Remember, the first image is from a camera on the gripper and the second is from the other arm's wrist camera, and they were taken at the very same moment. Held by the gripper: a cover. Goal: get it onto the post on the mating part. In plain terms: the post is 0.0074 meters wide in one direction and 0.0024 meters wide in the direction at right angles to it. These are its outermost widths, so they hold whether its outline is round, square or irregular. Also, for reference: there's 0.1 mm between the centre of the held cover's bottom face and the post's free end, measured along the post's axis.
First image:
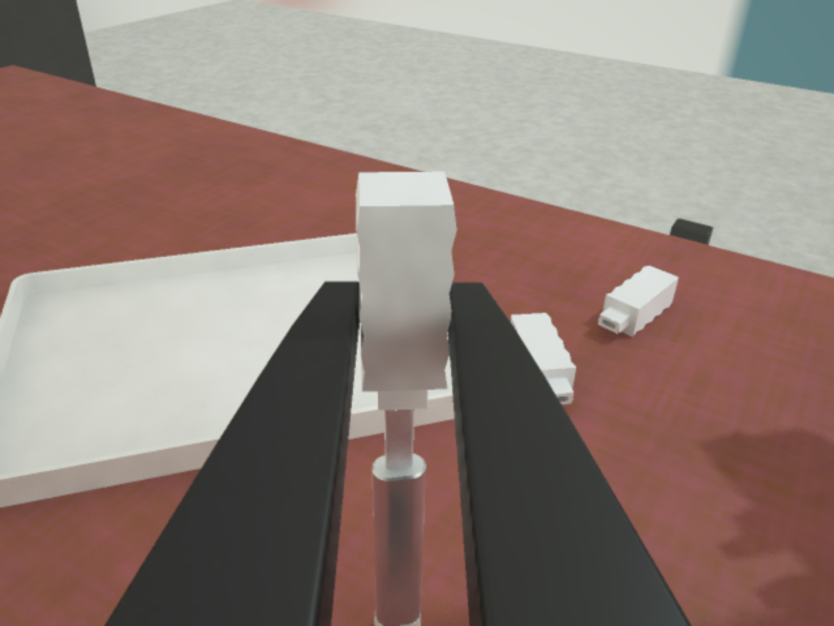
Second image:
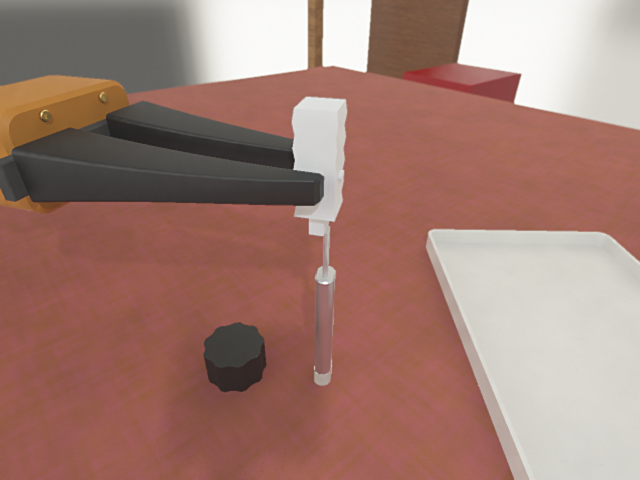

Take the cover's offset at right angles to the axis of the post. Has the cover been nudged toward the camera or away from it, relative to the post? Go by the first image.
Toward it
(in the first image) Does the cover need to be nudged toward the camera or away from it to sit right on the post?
Away from it
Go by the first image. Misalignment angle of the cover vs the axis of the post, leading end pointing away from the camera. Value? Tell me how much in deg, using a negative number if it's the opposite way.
0.0
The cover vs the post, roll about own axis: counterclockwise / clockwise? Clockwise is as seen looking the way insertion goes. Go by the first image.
clockwise
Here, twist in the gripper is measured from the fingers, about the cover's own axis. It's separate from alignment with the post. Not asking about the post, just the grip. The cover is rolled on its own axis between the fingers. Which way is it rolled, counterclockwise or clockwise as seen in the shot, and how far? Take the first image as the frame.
Counterclockwise, 3.8°
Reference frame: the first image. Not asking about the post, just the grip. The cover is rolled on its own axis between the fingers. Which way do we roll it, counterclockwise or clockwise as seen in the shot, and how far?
Clockwise, 3.8°
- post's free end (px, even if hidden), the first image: (399, 392)
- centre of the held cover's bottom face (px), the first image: (402, 401)
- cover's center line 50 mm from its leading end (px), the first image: (404, 211)
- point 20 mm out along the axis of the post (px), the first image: (399, 325)
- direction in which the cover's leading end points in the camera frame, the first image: [-0.02, 0.83, 0.56]
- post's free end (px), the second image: (326, 229)
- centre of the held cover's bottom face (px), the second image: (319, 228)
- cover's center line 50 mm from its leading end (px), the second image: (320, 117)
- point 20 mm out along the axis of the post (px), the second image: (327, 189)
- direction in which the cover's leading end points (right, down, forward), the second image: [-0.01, 0.84, 0.54]
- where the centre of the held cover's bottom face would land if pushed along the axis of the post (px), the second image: (319, 229)
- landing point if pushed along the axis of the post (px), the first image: (402, 401)
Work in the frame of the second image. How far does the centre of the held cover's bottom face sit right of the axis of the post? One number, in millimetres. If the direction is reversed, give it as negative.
-3.4
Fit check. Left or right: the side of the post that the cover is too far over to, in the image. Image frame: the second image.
Left
